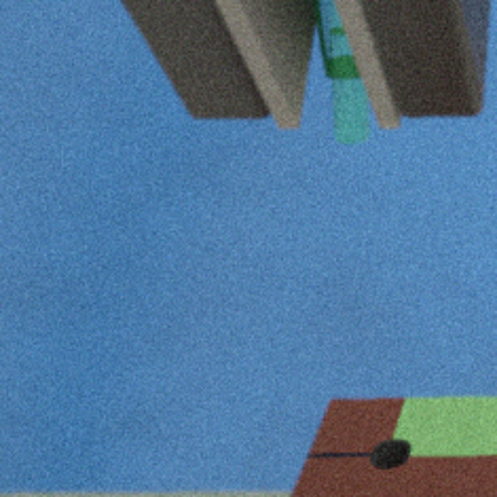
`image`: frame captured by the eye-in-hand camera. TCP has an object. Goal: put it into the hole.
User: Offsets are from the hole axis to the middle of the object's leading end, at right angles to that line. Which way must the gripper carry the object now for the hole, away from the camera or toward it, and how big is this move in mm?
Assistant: Toward the camera, 1 mm.
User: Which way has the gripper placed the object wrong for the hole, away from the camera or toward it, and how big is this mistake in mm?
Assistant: Away from the camera, 1 mm.
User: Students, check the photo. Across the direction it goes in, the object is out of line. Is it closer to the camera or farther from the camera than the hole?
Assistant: Farther
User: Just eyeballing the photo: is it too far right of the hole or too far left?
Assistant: It's too far left.
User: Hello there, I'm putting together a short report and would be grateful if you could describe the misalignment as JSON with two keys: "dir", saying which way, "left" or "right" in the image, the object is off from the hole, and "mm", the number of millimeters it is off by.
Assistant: {"dir": "left", "mm": 1}
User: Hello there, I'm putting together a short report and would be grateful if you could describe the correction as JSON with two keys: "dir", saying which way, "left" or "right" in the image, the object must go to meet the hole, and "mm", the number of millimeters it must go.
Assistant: {"dir": "right", "mm": 1}
